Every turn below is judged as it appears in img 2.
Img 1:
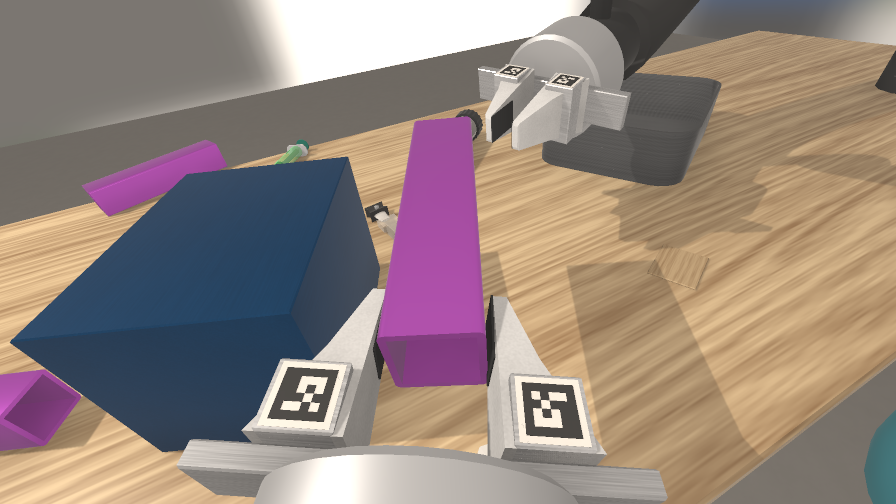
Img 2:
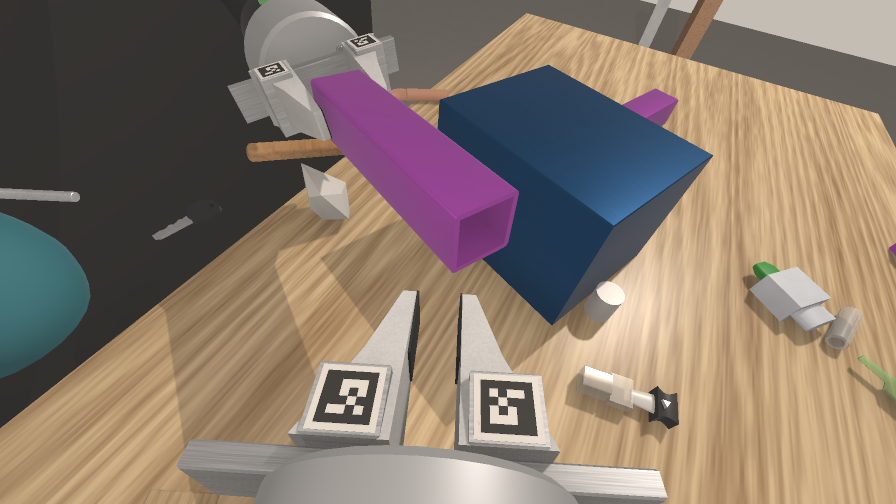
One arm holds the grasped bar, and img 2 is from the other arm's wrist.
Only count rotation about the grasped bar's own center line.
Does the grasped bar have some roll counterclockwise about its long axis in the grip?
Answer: no
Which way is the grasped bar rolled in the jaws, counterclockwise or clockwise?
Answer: clockwise
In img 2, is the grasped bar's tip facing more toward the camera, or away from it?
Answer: toward
